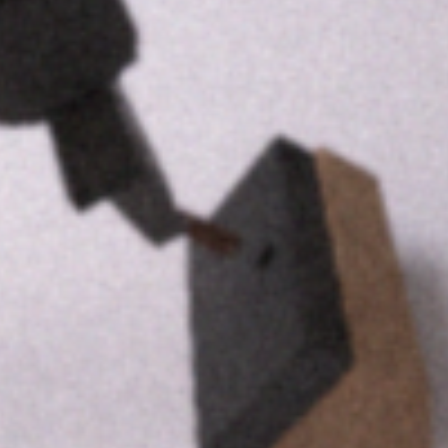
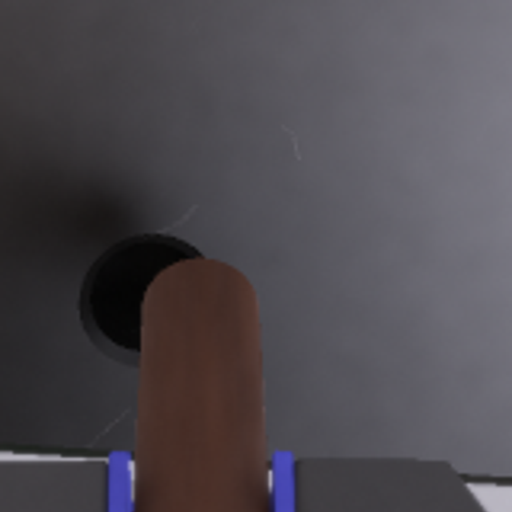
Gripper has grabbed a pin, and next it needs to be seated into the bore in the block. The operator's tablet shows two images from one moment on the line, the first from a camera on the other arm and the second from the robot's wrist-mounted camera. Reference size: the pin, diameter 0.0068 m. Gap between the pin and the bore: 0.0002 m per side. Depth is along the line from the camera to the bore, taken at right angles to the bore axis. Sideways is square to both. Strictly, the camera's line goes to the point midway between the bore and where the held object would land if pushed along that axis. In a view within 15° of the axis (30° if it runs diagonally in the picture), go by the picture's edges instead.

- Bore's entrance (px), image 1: (265, 255)
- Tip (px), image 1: (232, 246)
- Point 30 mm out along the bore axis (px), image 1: (167, 210)
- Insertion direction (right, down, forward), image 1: [0.76, 0.36, 0.53]
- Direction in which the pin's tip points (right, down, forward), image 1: [0.66, 0.33, 0.68]
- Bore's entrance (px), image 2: (149, 301)
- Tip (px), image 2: (200, 311)
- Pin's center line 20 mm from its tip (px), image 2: (201, 482)
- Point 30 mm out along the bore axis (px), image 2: (234, 507)
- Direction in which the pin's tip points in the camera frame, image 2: [-0.02, -0.47, 0.88]
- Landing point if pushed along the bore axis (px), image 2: (178, 264)
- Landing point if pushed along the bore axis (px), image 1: (259, 258)
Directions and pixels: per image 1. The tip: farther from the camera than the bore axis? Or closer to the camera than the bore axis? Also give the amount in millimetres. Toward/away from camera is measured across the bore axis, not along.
Farther, 2.7 mm
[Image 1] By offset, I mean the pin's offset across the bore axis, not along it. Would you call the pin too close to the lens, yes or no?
No
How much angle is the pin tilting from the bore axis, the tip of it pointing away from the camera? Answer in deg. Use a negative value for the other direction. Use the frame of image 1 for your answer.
10
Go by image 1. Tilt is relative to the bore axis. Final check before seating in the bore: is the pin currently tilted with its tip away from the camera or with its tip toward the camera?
It is tilted with its tip 10° away from the camera.
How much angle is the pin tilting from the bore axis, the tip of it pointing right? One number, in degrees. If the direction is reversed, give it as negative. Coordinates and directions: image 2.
10
